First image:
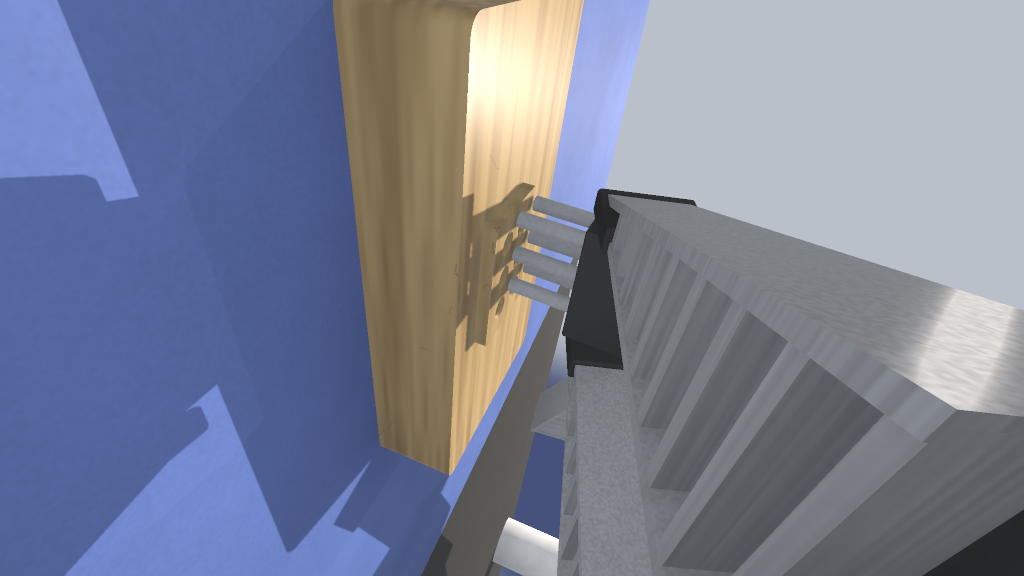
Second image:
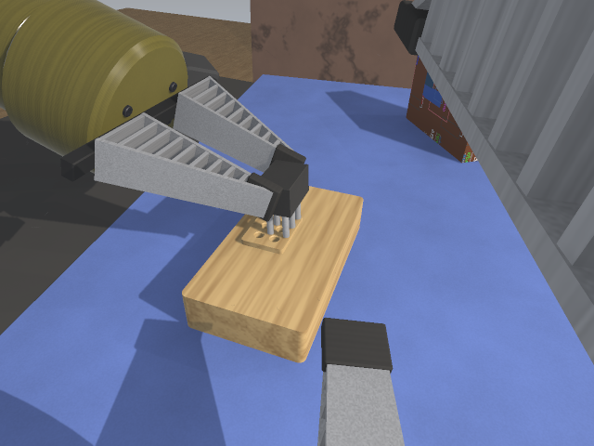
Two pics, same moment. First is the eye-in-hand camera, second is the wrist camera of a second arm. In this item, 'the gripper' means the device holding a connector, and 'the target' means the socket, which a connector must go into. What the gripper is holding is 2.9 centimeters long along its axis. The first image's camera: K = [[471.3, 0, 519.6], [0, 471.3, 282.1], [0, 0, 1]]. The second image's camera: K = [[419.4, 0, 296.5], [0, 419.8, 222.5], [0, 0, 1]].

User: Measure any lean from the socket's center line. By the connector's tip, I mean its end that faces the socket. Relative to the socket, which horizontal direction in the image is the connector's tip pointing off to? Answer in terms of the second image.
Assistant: Right
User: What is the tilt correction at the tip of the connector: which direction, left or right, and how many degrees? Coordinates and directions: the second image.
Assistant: Left, 3°
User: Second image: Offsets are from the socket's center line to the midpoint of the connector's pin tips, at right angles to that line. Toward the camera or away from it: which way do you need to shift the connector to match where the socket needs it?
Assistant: Toward
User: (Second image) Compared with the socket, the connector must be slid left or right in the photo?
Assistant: Left
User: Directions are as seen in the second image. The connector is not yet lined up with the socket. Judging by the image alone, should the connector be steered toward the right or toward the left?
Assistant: Toward the left
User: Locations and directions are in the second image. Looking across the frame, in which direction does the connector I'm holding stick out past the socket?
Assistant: To the right.
